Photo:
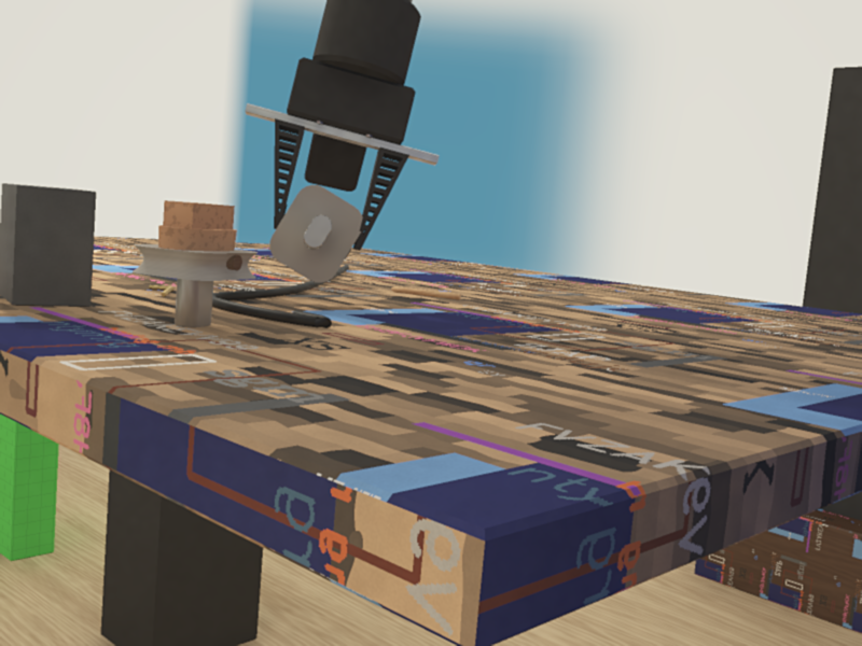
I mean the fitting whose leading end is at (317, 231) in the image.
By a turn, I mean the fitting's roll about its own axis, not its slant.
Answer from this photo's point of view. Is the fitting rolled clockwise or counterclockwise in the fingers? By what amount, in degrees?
Clockwise, 17 deg
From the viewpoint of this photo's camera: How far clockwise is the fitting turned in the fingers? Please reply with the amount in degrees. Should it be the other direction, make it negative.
17
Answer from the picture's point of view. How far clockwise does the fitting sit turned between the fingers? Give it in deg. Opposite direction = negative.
17
